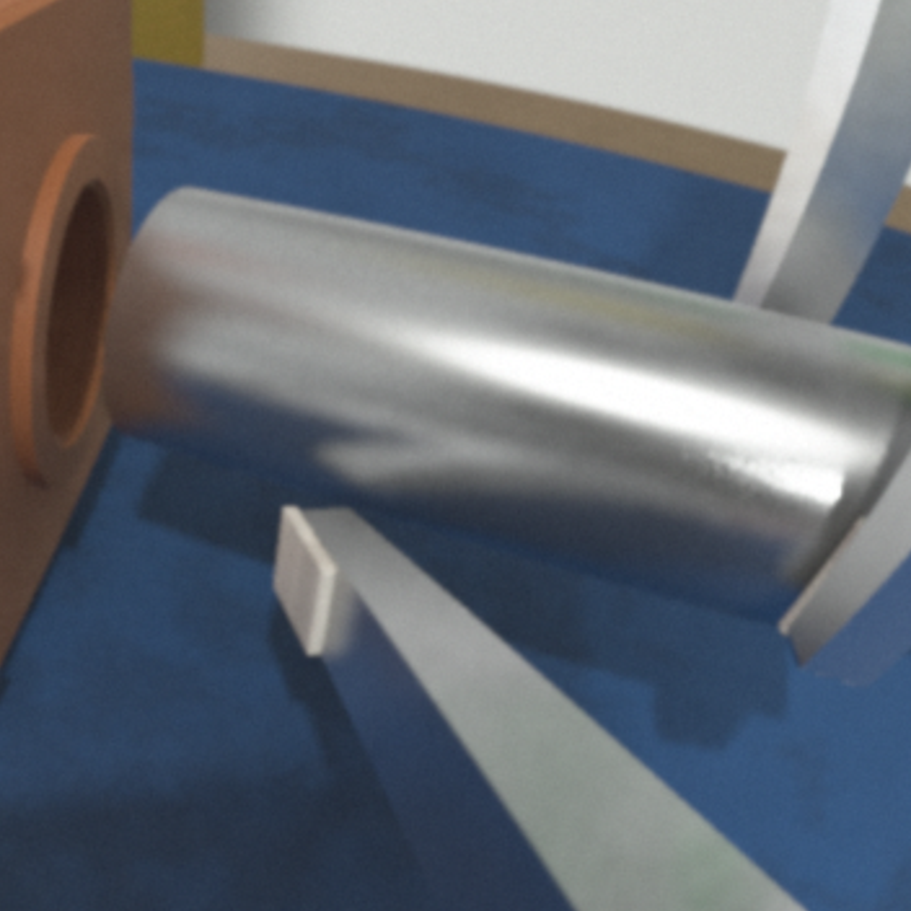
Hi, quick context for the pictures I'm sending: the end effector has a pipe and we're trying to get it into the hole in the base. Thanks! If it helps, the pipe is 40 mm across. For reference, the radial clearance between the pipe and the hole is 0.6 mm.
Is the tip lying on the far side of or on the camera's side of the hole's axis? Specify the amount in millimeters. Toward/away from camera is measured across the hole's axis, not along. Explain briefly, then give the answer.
Tip at [167, 314], hole at [84, 313]
Gap along the axis ≈ 13.6 mm
Pushed straight in, it lands at [83, 304]
Its miss has a component of 2.6 px towards the camera
Scale that way ≈ 1.43 px/mm
Offset = 2.6 / 1.43 = 1.8 mm
=> Camera's side, 1.8 mm
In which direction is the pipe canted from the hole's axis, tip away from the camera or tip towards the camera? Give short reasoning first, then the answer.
If it were straight, the pipe would be seen about 82° from end-on
It's seen about 67° from end-on
Its rear end leans 82 - 67 = 15° towards the camera, so its tip points away from the camera
=> Away
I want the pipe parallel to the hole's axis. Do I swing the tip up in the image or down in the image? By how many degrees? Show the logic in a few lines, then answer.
Tip at [167, 314]
50 mm back along its center line: [481, 394]
If it were straight, that would be at [484, 349]
The difference has a component of 43.7 px down in the image
At about 6.94 px/mm, that's 43.7 / 6.94 = 6.3 mm
Its rear end leans asin(6.3 / 50) = 7° that way, so its tip points up in the image
=> Down, 7°
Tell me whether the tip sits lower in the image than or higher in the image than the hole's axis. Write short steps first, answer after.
Tip at [167, 314], hole at [84, 313]
Gap along the axis ≈ 13.6 mm
Pushed straight in, it lands at [83, 304]
Its miss has a component of 8.8 px up in the image
Scale that way ≈ 6.25 px/mm
Offset = 8.8 / 6.25 = 1.4 mm
=> Higher
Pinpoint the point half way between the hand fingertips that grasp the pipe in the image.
[768, 525]
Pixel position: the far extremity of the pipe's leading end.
[210, 323]
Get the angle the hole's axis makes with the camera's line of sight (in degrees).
77°
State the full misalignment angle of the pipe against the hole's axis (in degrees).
17°
